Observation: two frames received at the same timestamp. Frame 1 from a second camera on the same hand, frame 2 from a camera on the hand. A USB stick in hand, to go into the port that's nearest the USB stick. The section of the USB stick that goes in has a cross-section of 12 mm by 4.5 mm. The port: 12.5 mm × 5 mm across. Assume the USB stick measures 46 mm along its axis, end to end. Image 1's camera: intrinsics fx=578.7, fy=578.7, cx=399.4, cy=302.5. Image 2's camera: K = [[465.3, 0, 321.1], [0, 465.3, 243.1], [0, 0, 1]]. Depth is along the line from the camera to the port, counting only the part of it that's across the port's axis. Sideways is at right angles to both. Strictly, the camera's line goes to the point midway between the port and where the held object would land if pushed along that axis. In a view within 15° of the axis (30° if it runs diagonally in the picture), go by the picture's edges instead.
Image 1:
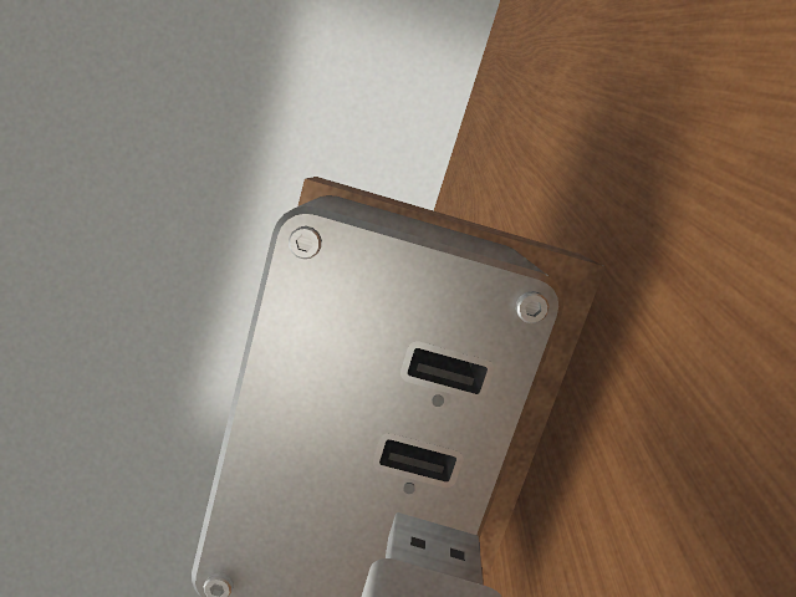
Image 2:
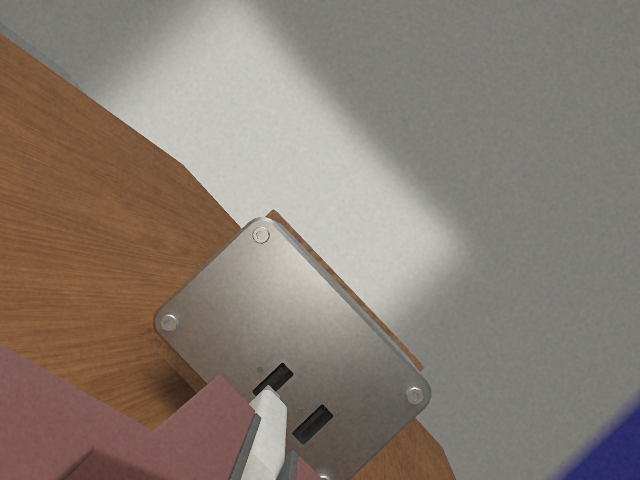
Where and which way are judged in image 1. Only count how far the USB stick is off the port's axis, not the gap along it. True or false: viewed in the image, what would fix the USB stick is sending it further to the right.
False
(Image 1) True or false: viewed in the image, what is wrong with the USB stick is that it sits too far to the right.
True
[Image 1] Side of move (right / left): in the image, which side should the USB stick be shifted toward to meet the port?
Left
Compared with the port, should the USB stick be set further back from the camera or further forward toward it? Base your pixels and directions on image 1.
Further forward
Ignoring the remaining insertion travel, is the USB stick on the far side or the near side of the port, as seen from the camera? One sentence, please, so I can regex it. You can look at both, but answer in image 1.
It is on the far side.
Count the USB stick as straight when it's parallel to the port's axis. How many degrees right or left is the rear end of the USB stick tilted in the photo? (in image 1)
4° left.
